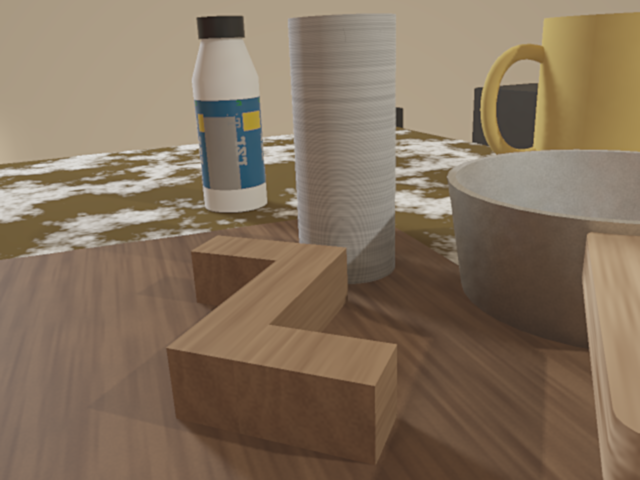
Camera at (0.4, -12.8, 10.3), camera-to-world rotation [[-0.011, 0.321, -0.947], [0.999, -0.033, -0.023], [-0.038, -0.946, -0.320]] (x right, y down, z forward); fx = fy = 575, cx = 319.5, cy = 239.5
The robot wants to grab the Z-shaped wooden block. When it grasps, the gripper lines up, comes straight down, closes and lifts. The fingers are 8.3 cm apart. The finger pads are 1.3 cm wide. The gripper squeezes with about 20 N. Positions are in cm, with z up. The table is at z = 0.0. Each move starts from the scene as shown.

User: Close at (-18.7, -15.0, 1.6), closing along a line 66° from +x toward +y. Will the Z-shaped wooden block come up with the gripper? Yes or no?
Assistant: Yes

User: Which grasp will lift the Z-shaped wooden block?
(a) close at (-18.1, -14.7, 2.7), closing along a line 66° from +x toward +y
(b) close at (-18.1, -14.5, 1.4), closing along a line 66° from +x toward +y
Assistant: (b)

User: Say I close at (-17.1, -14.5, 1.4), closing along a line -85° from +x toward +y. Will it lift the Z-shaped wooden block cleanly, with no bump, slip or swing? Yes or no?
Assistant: Yes

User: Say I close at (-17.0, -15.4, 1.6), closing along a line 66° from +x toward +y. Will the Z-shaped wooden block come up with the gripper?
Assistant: Yes

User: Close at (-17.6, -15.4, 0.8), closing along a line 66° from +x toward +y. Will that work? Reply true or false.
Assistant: true

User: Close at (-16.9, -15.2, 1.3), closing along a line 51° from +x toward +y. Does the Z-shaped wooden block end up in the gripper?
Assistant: No
